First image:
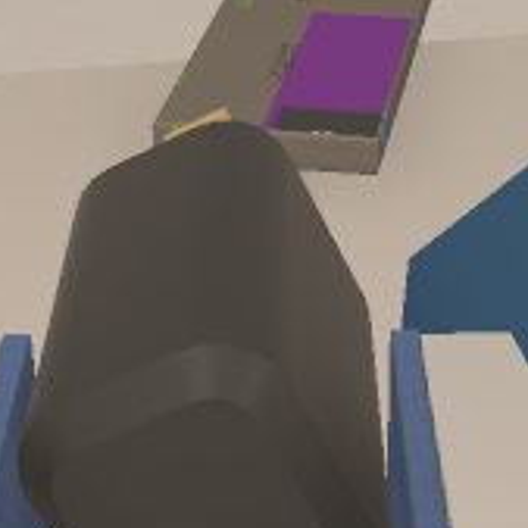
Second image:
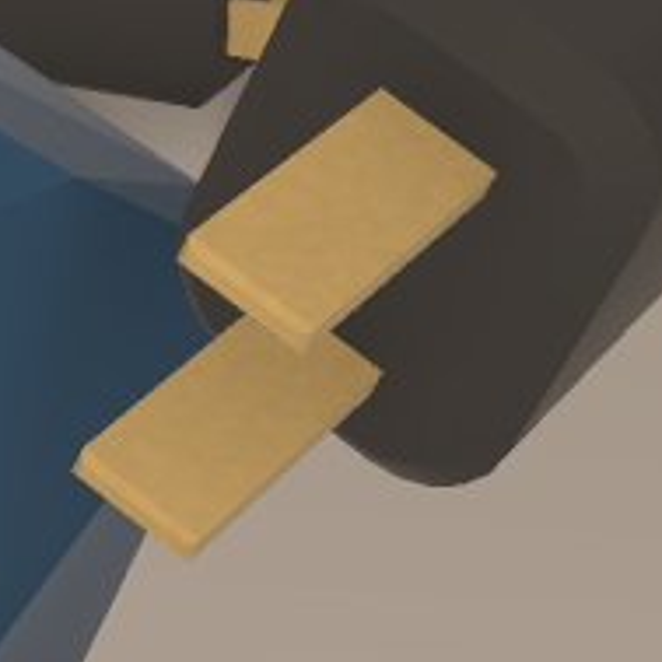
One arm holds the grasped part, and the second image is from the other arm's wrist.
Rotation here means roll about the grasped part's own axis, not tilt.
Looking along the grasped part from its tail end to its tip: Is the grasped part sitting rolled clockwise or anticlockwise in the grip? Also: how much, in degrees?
Anticlockwise, 26°
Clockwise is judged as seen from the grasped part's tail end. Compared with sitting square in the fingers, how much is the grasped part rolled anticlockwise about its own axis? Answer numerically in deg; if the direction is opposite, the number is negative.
+26
